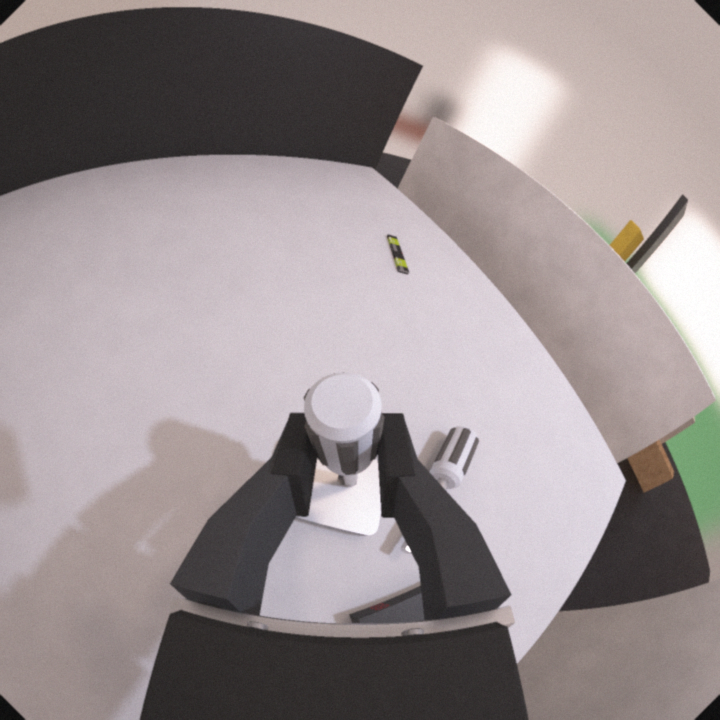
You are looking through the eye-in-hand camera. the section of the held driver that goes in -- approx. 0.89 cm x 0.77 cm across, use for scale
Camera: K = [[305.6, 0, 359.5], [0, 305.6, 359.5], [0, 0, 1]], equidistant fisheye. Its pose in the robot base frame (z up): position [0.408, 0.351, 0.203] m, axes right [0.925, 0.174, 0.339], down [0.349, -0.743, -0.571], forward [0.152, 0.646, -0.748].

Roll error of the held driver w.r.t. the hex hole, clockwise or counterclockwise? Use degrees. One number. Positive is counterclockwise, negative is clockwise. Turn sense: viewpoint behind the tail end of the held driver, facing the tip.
11
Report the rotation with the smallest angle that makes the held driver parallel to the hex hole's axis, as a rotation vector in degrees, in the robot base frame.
[-5, 19, 0]
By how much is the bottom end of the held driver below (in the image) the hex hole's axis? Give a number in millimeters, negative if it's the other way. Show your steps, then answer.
Tip at (351, 481), hex hole at (343, 478)
Gap along the axis ≈ 1.3 mm
Pushed straight in, it lands at (350, 481)
Its miss has a component of 2.3 px down in the image
Scale that way ≈ 1.43 px/mm
Offset = 2.3 / 1.43 = 1.6 mm
Answer: 1.6
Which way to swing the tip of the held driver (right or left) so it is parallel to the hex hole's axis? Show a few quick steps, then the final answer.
Tip at (351, 481)
50 mm back along its center line: (348, 459)
If it were straight, that would be at (381, 458)
The difference has a component of 31.1 px left
At about 1.84 px/mm, that's 31.1 / 1.84 = 16.9 mm
Its tail end leans asin(16.9 / 50) = 20° that way, so its tip points right
Answer: Left
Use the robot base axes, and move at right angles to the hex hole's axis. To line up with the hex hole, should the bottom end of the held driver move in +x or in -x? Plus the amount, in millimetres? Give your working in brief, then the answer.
Move right ≈ -4.6 mm, along [0.98, 0.18, 0.00]
Move down in the image ≈ -1.6 mm, along [0.18, -0.98, 0.00]
x: -4.6 × 0.98 + -1.6 × 0.18 = -4.8 mm
Answer: -x, 4.8 mm
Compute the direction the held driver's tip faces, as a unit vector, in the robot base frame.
[0.33, 0.09, -0.94]
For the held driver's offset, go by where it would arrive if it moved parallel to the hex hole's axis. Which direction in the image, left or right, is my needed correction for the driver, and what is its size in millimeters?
Left, 4.6 mm
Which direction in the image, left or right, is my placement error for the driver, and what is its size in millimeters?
Right, 4.6 mm
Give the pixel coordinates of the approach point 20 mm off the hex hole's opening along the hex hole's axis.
(353, 470)
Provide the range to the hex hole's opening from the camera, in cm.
20.6 cm
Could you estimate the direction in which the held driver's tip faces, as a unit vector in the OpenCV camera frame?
[0.00, 0.59, 0.81]
